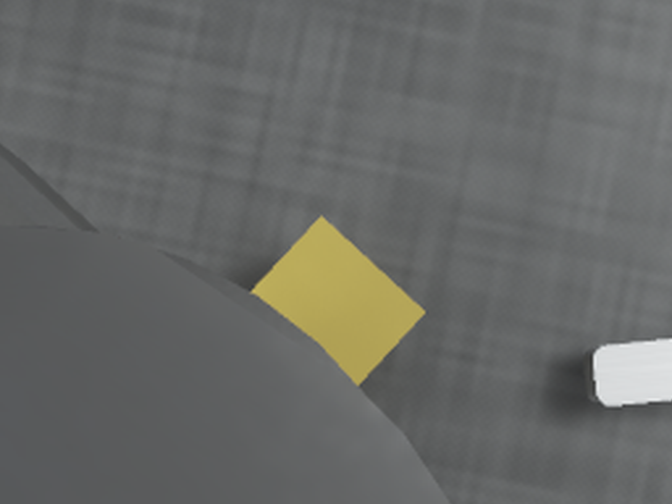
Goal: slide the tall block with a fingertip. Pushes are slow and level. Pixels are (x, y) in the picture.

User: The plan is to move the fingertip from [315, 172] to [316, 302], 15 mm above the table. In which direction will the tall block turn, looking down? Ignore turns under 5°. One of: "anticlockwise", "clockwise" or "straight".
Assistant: straight

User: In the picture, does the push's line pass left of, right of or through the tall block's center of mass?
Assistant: Through it

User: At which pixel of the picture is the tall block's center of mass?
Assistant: [319, 321]

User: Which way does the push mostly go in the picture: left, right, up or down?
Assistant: down
